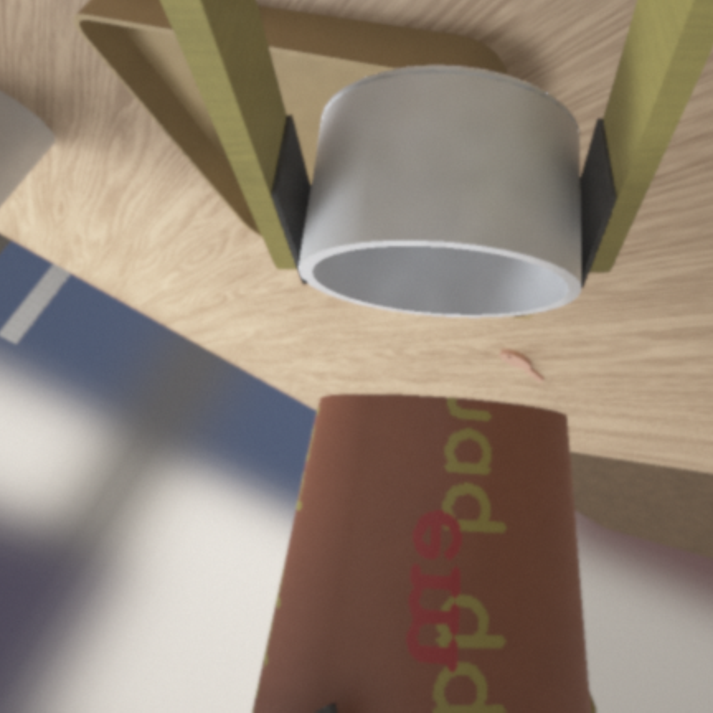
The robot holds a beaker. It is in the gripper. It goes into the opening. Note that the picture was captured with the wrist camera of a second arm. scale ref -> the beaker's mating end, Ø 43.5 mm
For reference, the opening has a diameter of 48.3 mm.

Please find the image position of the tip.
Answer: [443, 409]
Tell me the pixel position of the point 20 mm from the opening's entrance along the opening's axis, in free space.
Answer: [432, 394]
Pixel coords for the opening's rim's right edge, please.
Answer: [565, 295]
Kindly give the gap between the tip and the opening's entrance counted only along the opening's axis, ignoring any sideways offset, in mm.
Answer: 22 mm
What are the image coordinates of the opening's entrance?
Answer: [439, 286]
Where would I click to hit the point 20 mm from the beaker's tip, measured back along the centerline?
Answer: [434, 533]
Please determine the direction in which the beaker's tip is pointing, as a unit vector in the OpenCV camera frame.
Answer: [0.07, -0.93, 0.36]
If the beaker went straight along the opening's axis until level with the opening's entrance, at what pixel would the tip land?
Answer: [451, 286]
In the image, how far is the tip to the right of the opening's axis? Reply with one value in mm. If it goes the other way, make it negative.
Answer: +2
